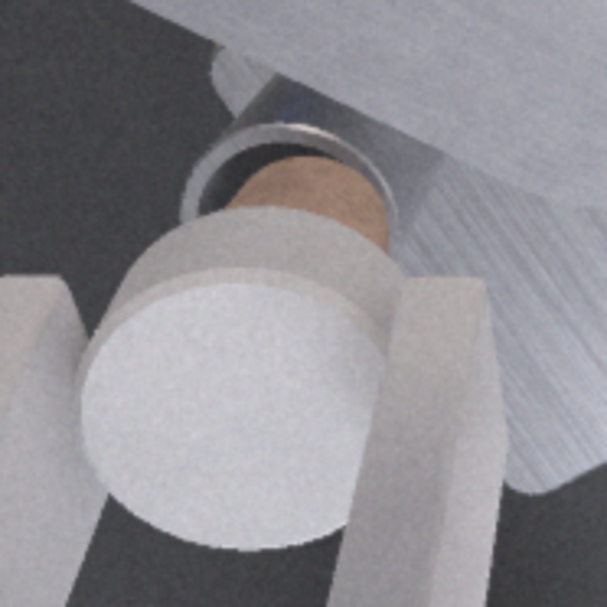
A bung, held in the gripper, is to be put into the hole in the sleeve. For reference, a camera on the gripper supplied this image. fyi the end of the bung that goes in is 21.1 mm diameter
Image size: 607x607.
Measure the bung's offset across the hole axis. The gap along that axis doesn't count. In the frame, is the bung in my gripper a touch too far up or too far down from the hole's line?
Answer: up

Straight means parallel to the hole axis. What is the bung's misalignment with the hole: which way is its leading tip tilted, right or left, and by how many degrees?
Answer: Left, 6 degrees

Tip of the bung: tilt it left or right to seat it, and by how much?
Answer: Right by 6°

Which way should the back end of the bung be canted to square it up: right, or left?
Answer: It should be canted left.

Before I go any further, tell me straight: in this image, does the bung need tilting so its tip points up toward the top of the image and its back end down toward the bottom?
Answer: No

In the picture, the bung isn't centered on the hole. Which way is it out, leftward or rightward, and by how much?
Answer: Rightward, 5.3 mm

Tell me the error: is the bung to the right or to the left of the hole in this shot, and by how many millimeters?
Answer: To the right, 5.3 millimeters

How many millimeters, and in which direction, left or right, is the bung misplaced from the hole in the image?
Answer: 5.3 mm, right
